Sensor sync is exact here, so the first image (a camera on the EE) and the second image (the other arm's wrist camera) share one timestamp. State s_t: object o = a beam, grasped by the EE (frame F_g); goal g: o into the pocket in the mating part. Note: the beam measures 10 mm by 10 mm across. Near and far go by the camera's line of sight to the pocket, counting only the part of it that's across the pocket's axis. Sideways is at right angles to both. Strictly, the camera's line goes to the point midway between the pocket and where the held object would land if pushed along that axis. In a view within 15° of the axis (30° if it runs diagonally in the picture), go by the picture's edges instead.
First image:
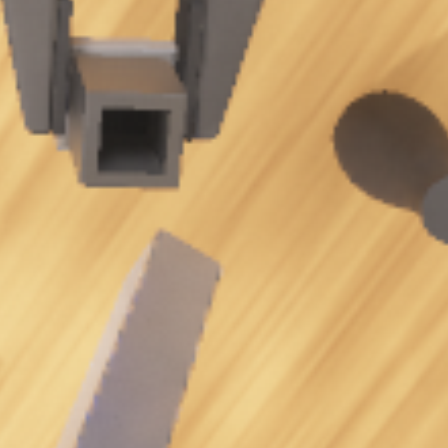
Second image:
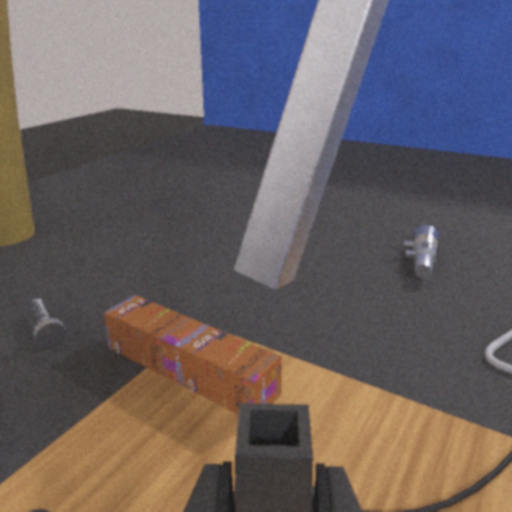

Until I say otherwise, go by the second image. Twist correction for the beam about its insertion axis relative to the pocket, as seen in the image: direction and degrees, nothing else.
counterclockwise 26°
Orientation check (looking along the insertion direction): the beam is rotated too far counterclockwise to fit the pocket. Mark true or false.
False
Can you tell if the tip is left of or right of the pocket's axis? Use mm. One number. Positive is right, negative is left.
-2.1
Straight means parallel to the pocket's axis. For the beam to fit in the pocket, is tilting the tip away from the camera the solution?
Yes
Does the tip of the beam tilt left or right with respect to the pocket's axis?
left
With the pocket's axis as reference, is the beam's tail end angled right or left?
right
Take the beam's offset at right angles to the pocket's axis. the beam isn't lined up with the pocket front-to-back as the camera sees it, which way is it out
back, away from the camera
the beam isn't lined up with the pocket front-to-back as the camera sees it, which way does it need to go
forward, toward the camera
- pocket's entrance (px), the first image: [133, 141]
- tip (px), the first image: [173, 273]
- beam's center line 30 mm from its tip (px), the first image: [133, 387]
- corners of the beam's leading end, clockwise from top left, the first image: [160, 226], [224, 266], [186, 319], [123, 280]
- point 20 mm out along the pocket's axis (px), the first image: [151, 186]
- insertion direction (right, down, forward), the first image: [0.02, -0.30, 0.95]
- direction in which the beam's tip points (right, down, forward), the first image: [0.32, -0.37, 0.87]
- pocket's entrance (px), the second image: [274, 427]
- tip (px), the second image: [264, 274]
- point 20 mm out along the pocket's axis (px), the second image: [274, 343]
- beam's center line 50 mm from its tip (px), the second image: [343, 33]
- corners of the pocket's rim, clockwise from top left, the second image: [250, 409], [297, 410], [300, 446], [247, 445]
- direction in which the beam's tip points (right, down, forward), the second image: [-0.30, 0.94, 0.19]
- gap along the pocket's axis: 30.6 mm
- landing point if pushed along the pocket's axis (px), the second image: [264, 399]
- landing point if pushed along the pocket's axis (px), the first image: [143, 195]
